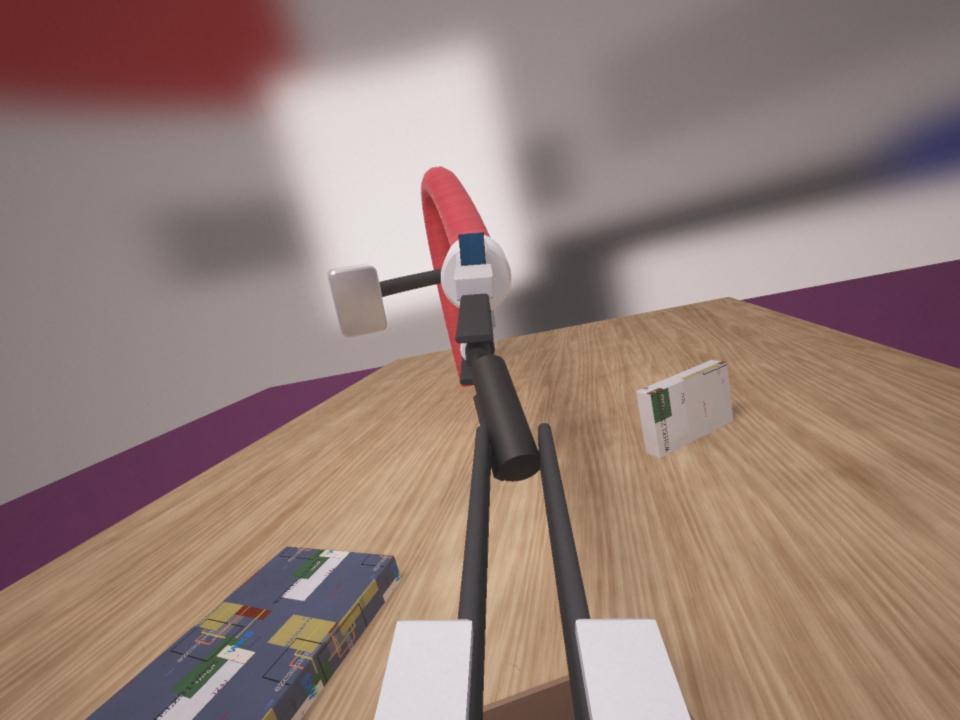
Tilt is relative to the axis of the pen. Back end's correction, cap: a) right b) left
b
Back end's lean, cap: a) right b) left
a
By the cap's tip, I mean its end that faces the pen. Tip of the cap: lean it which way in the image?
Right
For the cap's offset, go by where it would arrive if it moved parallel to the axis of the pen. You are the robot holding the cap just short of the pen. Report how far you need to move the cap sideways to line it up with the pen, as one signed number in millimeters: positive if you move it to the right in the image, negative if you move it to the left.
-5 mm
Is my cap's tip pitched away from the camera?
No.
